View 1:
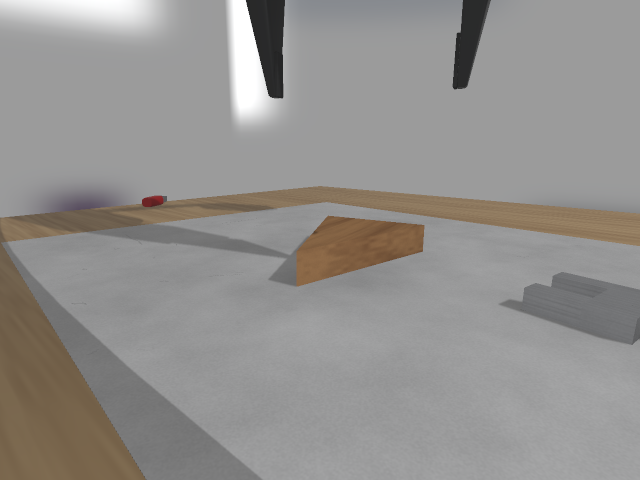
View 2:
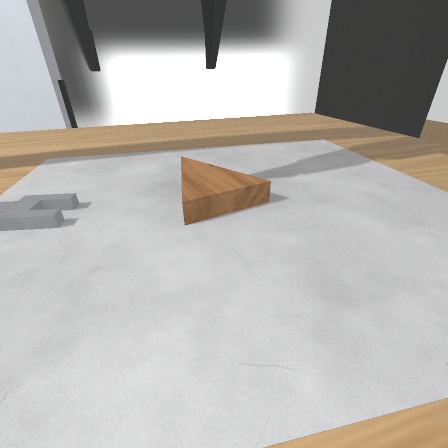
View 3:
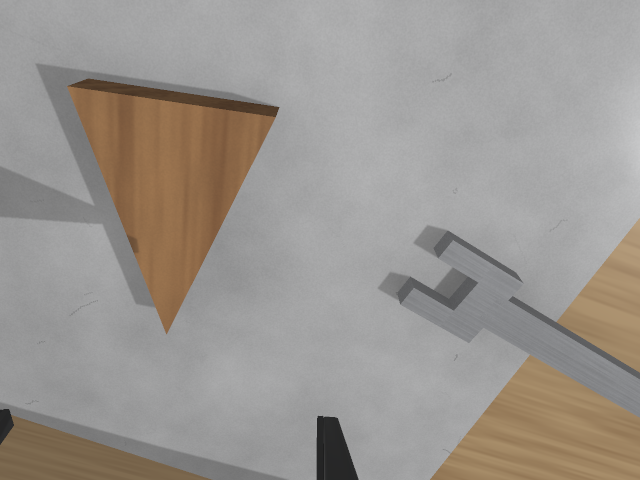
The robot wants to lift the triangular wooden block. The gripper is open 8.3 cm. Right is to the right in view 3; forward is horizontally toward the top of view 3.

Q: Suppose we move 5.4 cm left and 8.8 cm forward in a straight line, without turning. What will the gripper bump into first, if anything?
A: Nothing
